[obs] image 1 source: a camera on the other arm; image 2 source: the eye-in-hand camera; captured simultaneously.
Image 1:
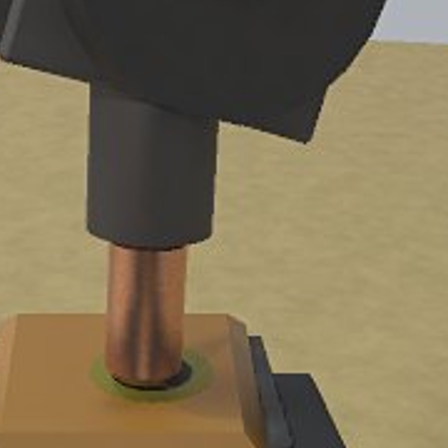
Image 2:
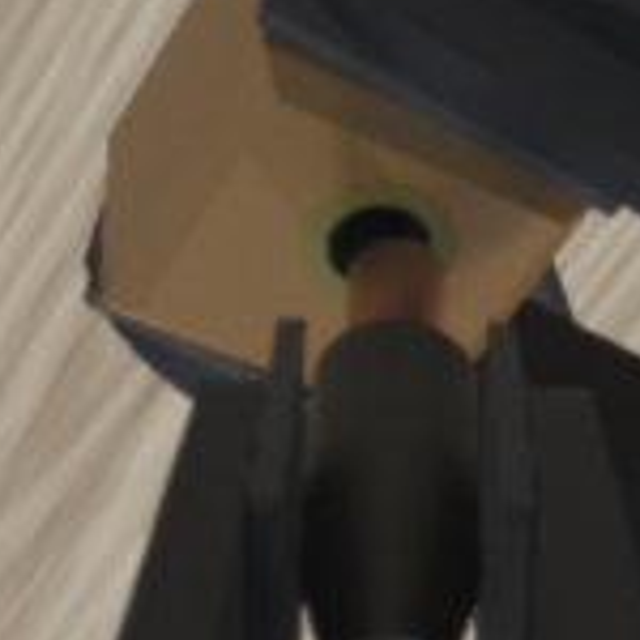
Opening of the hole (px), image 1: (151, 371)
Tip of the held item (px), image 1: (142, 376)
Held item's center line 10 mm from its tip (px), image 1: (148, 242)
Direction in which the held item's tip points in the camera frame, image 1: [-0.04, 0.88, 0.47]
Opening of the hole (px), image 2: (378, 246)
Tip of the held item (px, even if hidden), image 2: (397, 270)
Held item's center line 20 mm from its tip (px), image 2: (392, 494)
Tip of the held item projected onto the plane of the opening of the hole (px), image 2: (396, 265)
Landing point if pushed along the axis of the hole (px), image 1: (142, 382)

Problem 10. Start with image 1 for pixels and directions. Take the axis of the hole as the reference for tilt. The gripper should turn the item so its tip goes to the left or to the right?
So the tip goes to the right.

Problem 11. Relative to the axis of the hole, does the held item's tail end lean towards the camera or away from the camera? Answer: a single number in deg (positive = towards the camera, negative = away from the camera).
-6.5

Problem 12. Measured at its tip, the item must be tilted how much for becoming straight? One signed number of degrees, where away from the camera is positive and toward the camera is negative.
+6.5°

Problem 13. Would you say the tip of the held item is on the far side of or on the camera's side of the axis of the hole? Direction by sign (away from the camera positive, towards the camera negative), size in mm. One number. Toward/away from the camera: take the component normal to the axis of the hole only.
-1.6

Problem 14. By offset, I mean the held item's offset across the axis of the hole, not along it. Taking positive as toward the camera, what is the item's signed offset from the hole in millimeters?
+1.6 mm

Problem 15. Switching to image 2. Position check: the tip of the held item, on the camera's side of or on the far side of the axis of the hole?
Far side

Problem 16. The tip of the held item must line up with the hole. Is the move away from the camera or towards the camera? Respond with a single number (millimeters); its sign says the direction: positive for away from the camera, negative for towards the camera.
-1.5

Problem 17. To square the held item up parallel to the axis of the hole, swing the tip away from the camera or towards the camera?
Towards

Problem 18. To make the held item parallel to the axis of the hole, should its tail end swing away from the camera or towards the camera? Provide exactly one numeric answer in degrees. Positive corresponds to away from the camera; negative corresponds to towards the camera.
5.4

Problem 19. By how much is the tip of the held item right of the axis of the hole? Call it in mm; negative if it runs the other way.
0.9

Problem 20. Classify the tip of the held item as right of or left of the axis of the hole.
Right
